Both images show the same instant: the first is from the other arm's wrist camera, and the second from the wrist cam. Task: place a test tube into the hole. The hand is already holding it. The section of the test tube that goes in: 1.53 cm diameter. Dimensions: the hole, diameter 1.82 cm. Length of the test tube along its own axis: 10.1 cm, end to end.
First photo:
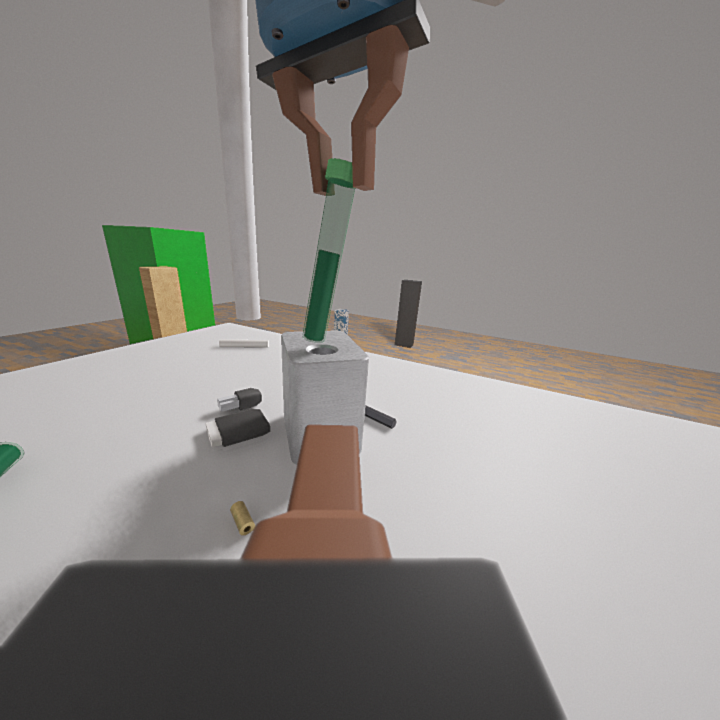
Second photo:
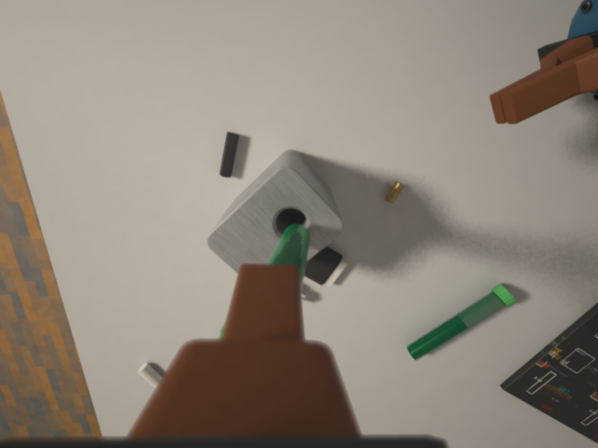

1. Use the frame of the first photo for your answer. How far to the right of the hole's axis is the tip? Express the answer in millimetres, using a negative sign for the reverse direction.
-6
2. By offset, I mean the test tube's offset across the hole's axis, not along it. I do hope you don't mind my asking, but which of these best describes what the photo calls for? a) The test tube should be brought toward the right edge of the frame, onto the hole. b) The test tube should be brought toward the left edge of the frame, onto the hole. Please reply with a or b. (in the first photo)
a
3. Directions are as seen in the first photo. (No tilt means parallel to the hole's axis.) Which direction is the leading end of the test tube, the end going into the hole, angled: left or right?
left
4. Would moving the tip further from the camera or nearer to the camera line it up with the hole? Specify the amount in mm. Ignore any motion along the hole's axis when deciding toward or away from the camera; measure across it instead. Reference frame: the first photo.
0 mm
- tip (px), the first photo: (313, 339)
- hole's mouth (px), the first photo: (322, 349)
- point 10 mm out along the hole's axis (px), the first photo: (322, 335)
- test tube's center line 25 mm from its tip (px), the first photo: (320, 302)
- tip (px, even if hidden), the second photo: (296, 237)
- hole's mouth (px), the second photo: (291, 224)
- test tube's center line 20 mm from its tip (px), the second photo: (293, 247)
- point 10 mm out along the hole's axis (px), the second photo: (290, 230)
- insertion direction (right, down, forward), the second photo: [0.00, -0.35, 0.94]
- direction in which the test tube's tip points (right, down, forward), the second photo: [0.08, -0.21, 0.97]
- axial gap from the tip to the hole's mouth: 7 mm
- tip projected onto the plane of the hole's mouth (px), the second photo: (296, 232)
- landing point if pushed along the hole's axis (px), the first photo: (313, 349)
